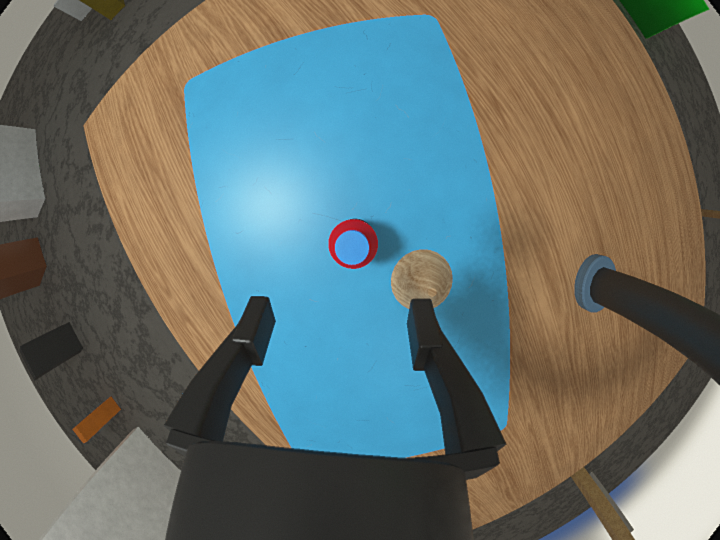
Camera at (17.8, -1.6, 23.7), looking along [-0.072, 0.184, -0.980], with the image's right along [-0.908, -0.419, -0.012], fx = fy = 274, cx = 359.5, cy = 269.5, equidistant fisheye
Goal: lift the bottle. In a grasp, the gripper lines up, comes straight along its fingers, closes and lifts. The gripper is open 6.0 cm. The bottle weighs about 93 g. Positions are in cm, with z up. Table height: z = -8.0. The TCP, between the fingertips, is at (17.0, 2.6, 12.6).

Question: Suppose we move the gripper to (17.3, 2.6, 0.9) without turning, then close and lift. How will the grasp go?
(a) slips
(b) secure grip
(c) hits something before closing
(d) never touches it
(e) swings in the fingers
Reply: a

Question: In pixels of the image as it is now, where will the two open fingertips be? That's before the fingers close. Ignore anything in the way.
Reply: (314, 262) and (384, 263)

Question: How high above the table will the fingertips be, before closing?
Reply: 8.9 cm
